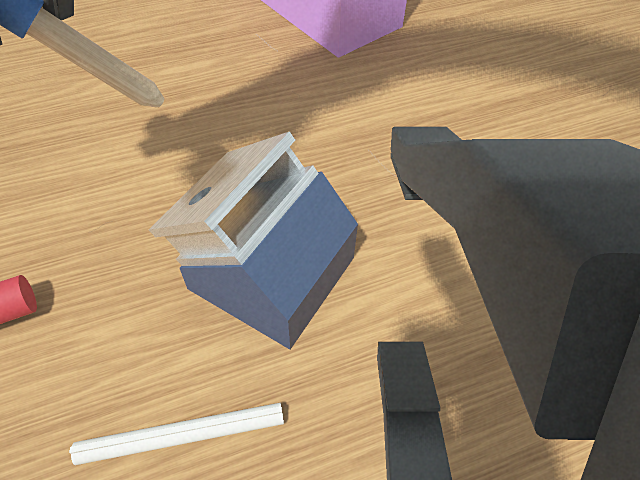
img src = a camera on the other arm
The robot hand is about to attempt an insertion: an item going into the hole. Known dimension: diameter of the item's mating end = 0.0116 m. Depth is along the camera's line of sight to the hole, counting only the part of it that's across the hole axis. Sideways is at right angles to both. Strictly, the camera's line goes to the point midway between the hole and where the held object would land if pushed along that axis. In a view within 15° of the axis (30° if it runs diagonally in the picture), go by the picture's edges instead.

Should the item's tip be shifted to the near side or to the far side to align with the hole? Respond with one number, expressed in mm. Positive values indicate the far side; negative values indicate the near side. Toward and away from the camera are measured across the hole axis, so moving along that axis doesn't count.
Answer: -24
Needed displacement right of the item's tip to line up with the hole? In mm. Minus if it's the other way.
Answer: -13
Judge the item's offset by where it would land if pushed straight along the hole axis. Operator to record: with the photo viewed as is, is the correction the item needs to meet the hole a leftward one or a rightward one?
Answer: Leftward
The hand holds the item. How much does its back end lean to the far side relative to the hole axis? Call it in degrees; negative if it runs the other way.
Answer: -9
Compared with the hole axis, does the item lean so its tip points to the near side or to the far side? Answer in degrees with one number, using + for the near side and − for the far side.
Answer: -9
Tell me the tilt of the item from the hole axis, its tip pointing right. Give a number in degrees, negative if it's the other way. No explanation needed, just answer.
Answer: 20
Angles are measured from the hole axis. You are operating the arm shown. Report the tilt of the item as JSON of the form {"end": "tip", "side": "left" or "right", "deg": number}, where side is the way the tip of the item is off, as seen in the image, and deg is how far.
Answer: {"end": "tip", "side": "right", "deg": 20}
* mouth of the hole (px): (199, 195)
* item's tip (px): (161, 102)
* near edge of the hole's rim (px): (201, 198)
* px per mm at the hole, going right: 2.3
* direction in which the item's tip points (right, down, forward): [0.71, 0.42, 0.56]
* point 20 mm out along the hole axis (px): (168, 158)
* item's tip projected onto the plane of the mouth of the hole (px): (214, 169)
